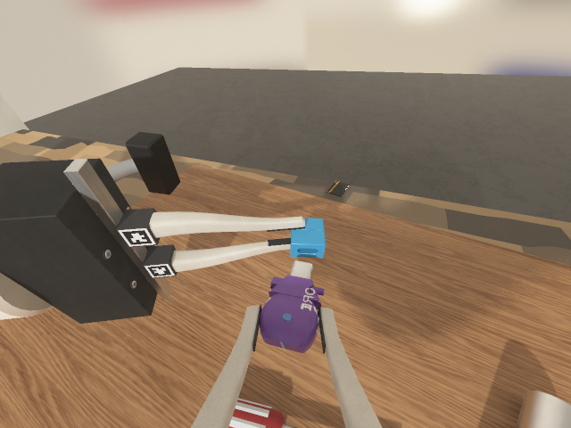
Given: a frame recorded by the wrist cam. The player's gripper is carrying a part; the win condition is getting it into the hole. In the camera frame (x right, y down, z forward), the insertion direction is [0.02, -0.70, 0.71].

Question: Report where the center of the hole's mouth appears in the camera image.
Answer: (307, 251)

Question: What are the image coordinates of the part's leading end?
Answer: (303, 264)

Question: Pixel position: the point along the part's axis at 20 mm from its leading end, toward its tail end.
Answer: (296, 294)

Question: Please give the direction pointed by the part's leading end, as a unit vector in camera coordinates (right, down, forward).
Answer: [0.24, -0.72, 0.65]

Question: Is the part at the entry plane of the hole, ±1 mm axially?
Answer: no

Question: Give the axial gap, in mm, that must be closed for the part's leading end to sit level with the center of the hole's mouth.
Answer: 9.9 mm

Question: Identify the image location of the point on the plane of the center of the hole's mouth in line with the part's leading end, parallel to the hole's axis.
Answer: (303, 251)

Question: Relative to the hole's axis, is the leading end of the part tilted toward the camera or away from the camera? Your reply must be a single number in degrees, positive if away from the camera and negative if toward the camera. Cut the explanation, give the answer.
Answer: -3

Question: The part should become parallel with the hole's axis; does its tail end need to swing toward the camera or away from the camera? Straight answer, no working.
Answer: toward

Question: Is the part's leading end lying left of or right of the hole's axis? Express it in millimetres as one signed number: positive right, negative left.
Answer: -2.9

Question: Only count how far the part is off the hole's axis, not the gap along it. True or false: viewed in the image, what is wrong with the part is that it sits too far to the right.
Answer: False

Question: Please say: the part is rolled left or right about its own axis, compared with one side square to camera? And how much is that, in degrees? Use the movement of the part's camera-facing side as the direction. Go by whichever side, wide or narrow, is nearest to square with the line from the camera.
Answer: 10° left

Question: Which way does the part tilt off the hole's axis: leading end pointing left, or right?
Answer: right

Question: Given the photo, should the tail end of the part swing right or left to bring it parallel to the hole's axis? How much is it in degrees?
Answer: 13° right

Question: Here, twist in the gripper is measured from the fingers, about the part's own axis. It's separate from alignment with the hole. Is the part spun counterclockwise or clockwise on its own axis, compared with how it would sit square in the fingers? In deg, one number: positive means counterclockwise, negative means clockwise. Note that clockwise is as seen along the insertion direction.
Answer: +7

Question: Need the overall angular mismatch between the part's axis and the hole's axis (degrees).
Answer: 14
